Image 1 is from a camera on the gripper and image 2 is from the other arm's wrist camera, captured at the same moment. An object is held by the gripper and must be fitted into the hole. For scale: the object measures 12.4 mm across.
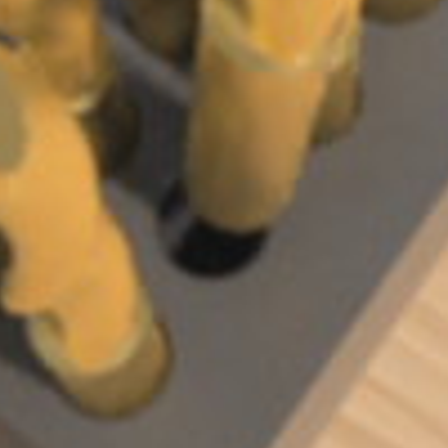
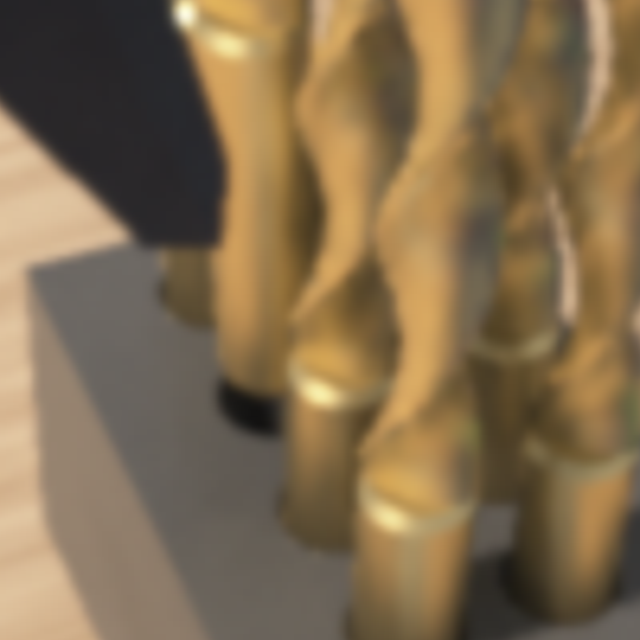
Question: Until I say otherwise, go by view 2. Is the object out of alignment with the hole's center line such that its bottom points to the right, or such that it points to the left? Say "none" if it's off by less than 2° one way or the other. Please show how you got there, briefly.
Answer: Bottom at [274, 359]
50 mm back along its center line: [254, 39]
If it were straight, that would be at [282, 13]
The difference has a component of 27.1 px to the left
At about 9.97 px/mm, that's 27.1 / 9.97 = 2.7 mm
Its rear end leans asin(2.7 / 50) = 3° that way, so its bottom points to the right
Answer: Right

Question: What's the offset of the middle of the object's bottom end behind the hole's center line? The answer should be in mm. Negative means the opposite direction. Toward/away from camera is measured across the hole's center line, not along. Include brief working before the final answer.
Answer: View 2: bottom at [274, 359], hole at [274, 394]
View 1: bottom at [238, 178], hole at [210, 220]
Let g be the gap along the axis, d the offset away from view 2's camera, and s the offset to the right in view 2
s ≈ -0.1 mm
In view 2 it looks 4.0 mm out along the axis: 0.7 g + 0.72 d = 4.0
In view 1 it looks 4.0 mm across the axis (right is positive): -0.94 d - 0.33 s = 4.0
Solving: g = 10.1 mm, d = -4.2 mm
Answer: -4.2

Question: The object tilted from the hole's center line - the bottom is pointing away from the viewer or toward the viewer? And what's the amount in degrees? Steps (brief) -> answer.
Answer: Bottom at [274, 359]
50 mm back along its center line: [254, 39]
If it were straight, that would be at [282, 13]
The difference has a component of 24.7 px toward the viewer
At about 6.06 px/mm, that's 24.7 / 6.06 = 4.1 mm
Its rear end leans asin(4.1 / 50) = 5° that way, so its bottom points away from the viewer
Answer: Away, 5°
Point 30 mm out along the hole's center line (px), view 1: [195, 143]
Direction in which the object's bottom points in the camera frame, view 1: [-0.05, 0.46, 0.88]
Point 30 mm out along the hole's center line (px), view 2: [278, 207]
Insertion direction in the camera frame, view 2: [-0.11, 0.72, 0.69]
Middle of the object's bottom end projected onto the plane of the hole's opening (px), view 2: [272, 419]
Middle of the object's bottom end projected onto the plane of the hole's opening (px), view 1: [241, 202]
